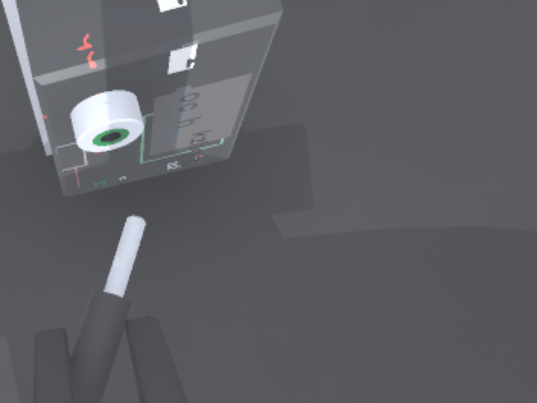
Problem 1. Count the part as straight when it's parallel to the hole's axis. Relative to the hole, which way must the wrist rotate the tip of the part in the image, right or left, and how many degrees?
Left, 29 degrees
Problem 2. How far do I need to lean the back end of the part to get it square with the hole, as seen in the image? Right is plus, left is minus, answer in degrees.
29°
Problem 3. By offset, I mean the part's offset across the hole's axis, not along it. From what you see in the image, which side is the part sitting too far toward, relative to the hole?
The right
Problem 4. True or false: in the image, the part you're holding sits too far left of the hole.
False
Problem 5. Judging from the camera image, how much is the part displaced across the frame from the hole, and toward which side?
1.3 mm toward the right
